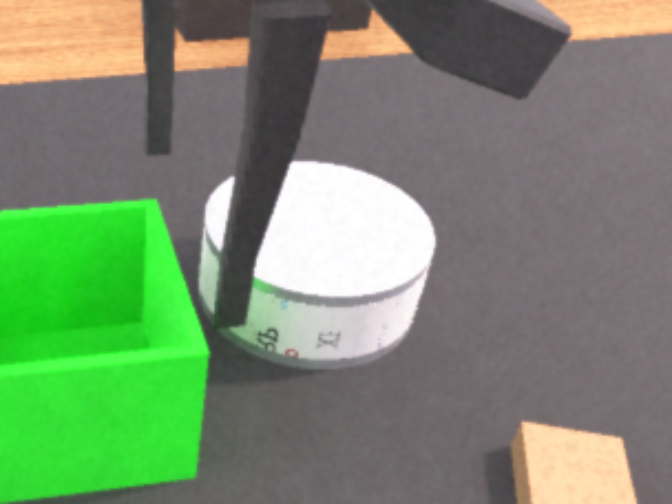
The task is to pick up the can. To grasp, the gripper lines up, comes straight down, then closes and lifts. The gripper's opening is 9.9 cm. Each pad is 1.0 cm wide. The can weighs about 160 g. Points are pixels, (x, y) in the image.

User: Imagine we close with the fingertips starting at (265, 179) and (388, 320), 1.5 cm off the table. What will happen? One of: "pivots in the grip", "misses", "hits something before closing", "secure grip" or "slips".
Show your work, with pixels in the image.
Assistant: Way in: a finger hits the can at (393, 288).
Answer: hits something before closing
